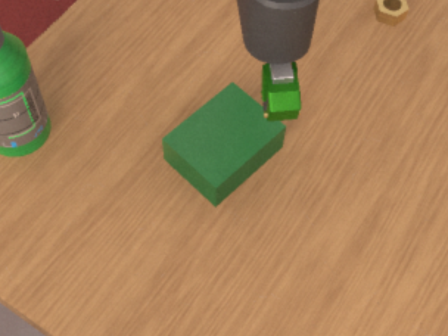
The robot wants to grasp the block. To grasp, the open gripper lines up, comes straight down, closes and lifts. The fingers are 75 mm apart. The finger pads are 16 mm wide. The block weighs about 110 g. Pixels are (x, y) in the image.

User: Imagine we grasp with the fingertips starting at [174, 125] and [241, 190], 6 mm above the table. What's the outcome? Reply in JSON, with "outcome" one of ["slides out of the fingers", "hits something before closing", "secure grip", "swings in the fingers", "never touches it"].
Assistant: {"outcome": "secure grip"}
